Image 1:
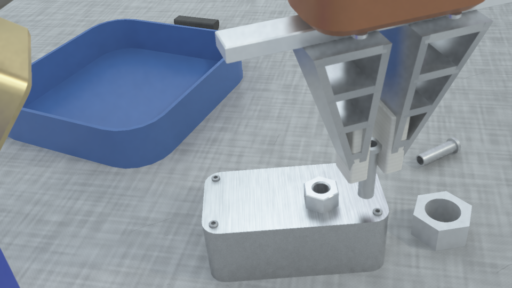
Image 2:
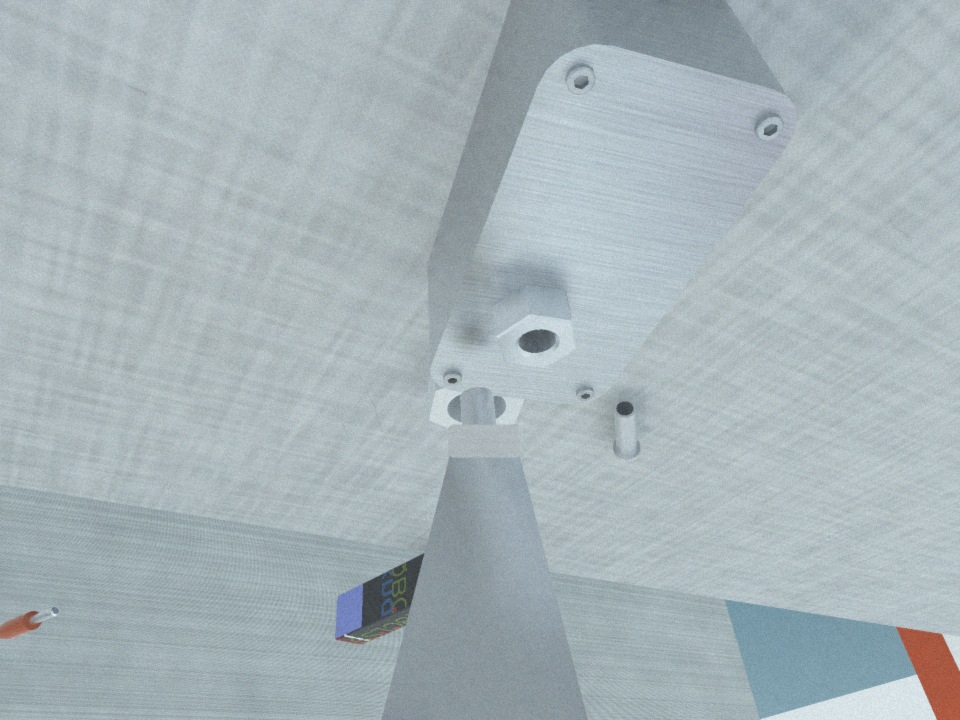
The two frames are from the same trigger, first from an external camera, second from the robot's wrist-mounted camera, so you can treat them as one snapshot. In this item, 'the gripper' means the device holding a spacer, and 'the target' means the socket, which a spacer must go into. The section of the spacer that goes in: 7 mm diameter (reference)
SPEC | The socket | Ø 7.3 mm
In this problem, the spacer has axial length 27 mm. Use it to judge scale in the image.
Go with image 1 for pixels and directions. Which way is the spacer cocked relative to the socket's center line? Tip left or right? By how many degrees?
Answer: 2° left
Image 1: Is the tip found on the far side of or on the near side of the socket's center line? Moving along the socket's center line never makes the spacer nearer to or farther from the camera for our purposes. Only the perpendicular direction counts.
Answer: Near side
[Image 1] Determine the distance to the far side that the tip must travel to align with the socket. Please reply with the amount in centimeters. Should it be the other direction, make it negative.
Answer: +0.35
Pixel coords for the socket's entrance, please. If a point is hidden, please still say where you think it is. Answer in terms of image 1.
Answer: (321, 187)
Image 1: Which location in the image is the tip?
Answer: (365, 193)
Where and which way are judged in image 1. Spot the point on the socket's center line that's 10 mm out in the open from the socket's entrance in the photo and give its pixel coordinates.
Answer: (320, 170)
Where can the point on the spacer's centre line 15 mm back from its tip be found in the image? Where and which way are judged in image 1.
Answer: (368, 166)
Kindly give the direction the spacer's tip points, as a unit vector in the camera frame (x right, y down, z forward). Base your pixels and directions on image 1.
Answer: [0.04, 0.82, 0.56]
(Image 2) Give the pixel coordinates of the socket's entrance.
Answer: (537, 343)
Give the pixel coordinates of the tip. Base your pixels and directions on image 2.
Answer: (476, 396)
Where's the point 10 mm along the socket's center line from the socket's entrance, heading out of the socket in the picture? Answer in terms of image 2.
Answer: (544, 385)
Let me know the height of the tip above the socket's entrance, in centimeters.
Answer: 0.03
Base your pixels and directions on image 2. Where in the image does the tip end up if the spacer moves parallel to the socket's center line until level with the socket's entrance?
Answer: (476, 395)
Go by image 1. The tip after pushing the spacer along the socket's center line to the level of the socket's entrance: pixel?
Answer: (365, 194)
